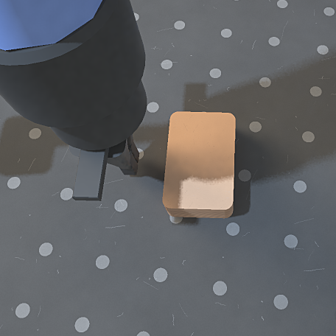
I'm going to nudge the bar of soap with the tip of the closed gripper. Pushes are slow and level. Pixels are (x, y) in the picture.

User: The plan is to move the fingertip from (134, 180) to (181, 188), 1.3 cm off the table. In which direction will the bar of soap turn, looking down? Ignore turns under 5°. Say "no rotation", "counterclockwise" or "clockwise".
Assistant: counterclockwise
